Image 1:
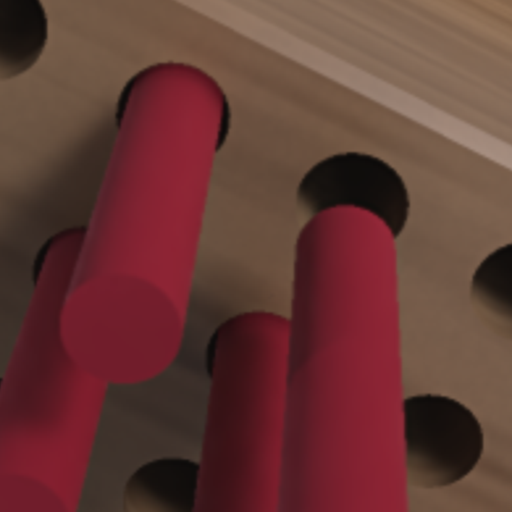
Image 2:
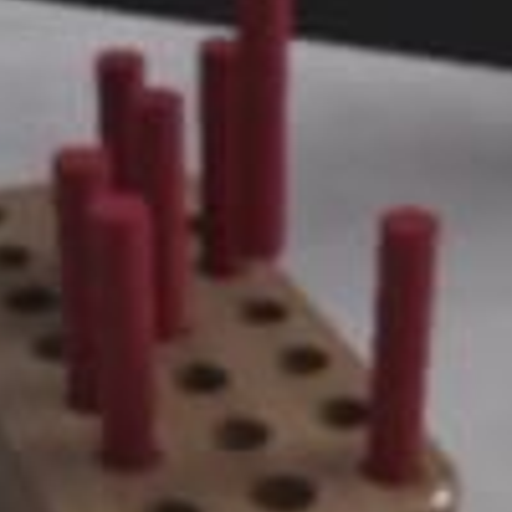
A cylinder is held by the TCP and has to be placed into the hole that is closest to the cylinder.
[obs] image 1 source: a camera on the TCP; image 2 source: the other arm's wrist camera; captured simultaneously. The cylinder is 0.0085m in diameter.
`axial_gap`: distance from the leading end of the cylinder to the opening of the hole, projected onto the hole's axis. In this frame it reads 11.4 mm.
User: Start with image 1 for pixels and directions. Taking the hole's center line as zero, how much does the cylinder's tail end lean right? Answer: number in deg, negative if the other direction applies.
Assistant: 0
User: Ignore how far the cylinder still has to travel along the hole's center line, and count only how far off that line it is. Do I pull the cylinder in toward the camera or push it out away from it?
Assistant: Push it out away from the camera, 1 mm.
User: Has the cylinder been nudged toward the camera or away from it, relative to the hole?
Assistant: Toward it
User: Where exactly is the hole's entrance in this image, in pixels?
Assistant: (351, 205)
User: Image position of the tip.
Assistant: (345, 251)
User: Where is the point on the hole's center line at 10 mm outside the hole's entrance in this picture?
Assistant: (352, 251)
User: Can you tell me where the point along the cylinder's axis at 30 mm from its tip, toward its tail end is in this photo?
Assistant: (343, 433)
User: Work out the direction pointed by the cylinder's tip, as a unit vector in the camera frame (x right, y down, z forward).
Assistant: [0.09, -0.39, 0.92]
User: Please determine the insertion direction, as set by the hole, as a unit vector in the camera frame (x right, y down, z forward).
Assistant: [0.08, -0.39, 0.92]
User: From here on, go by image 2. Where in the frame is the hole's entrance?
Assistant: (260, 312)
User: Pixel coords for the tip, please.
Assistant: (260, 250)
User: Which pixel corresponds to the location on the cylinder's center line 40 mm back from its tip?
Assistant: (262, 19)
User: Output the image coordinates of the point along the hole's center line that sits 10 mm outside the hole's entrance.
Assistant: (260, 260)
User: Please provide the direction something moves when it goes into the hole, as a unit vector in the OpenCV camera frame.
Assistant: [-0.03, 0.79, 0.62]
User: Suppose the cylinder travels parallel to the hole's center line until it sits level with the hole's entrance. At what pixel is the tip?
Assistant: (260, 309)
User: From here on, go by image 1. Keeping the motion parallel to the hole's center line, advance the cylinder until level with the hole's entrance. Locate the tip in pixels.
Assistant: (345, 198)
